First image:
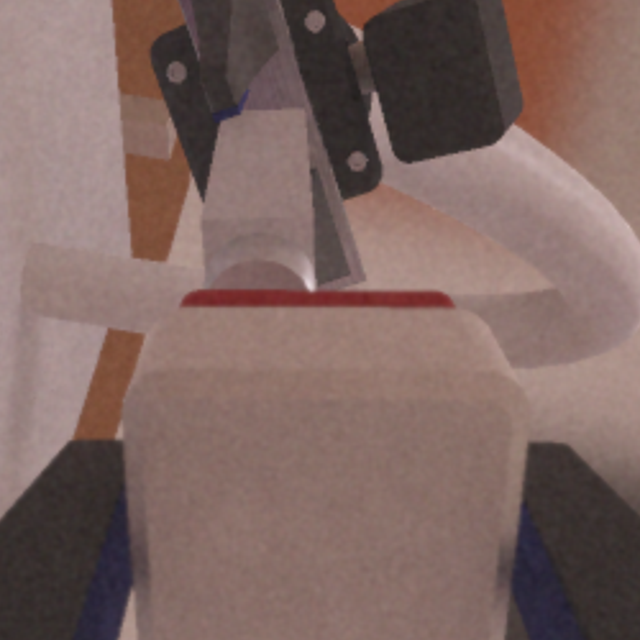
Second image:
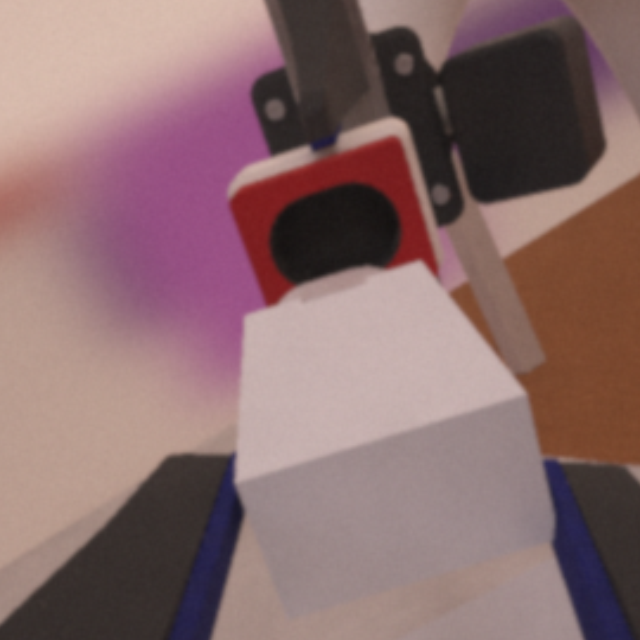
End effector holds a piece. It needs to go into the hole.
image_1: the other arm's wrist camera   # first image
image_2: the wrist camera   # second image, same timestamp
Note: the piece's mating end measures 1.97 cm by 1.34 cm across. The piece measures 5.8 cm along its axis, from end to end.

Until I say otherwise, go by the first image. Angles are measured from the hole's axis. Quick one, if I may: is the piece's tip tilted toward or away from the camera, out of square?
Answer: Away
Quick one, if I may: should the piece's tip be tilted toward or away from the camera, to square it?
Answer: Toward
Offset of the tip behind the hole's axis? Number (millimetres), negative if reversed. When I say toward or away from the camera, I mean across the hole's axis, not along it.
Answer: -0.4
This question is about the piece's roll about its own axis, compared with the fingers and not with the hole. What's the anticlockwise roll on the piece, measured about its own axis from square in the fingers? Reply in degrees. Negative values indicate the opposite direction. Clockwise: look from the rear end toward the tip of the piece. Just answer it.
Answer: +17
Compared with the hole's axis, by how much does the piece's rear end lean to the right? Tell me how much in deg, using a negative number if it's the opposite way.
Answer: -1
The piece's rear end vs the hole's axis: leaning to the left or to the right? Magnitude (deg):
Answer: Left, 1 degree
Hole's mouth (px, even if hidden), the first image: (314, 448)
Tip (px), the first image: (260, 335)
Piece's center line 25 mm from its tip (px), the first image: (263, 256)
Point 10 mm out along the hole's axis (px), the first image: (312, 405)
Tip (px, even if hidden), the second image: (342, 321)
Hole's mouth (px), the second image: (335, 238)
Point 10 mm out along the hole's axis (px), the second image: (332, 251)
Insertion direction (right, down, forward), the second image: [0.03, -0.42, 0.91]
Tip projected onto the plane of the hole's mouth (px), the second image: (348, 270)
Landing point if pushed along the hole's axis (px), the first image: (251, 443)
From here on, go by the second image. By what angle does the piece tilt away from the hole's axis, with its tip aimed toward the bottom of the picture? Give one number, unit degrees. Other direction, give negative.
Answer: +2
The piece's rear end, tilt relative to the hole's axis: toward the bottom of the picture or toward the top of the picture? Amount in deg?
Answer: Up, 2 degrees
